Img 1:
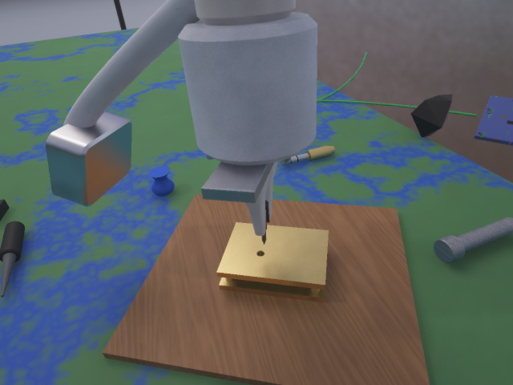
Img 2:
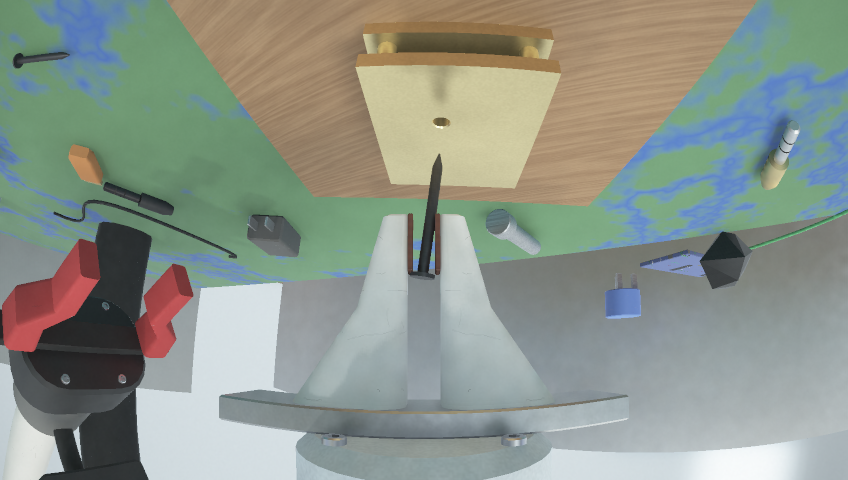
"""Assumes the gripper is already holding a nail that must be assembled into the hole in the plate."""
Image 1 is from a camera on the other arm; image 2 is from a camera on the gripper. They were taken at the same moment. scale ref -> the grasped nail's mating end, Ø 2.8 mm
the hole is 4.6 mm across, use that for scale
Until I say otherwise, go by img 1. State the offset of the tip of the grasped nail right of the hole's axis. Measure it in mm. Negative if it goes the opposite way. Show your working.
Tip at [264, 244], hole at [260, 253]
Gap along the axis ≈ 8.3 mm
Pushed straight in, it lands at [264, 254]
Its miss has a component of 4.1 px right
Scale that way ≈ 1.59 px/mm
Offset = 4.1 / 1.59 = 2.6 mm
Answer: 2.6

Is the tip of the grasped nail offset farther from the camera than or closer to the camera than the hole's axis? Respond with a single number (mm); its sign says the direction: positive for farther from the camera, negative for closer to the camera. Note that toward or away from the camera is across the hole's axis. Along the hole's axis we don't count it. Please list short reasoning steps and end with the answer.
Img 1: tip at [264, 244], hole at [260, 253]
Img 2: tip at [439, 153], hole at [441, 122]
Let g be the gap along the axis, d the offset away from img 1's camera, and s the offset to the right in img 1
s ≈ 2.6 mm
In img 1 it looks 5.3 mm out along the axis: 0.71 g + 0.7 d - 0.01 s = 5.3
In img 2 it looks 8.4 mm out along the axis: 0.82 g - 0.15 d + 0.55 s = 8.4
Solving: g = 8.3 mm, d = -0.9 mm
Answer: -0.9

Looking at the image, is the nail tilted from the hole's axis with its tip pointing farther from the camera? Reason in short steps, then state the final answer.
If it were straight, the nail would be seen about 47° from end-on
It's seen about 41° from end-on
Its back end leans 47 - 41 = 6° closer to the camera, so its tip points farther from the camera
Answer: Yes

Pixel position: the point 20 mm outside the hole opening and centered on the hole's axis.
[258, 229]

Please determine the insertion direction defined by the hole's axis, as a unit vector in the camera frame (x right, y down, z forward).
[0.06, 0.82, 0.57]

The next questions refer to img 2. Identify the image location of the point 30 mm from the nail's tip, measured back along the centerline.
[424, 262]

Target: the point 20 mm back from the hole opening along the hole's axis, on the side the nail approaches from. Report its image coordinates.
[438, 188]

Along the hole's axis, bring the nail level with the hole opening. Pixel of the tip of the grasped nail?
[440, 128]

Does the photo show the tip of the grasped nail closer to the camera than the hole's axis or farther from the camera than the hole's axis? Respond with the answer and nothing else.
Farther

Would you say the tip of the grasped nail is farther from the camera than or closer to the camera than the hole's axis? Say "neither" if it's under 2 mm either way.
Farther
